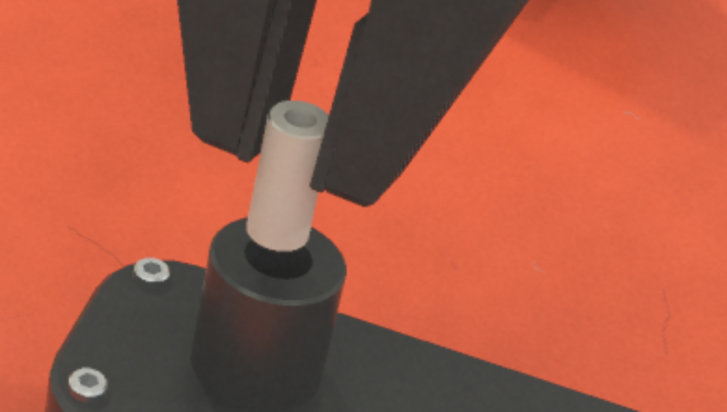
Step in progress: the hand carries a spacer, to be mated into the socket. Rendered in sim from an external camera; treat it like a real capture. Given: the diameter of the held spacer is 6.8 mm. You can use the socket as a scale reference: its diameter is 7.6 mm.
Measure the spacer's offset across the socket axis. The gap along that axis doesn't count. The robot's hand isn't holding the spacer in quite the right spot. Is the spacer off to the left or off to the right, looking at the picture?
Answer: It's off to the left.
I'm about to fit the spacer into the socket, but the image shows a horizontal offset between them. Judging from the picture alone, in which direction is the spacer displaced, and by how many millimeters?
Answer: Left, 0.7 mm.
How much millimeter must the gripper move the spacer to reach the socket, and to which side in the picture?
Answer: 0.7 mm to the right
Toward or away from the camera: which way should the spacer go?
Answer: Away from the camera
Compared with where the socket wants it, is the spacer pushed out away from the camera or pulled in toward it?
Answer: Pulled in
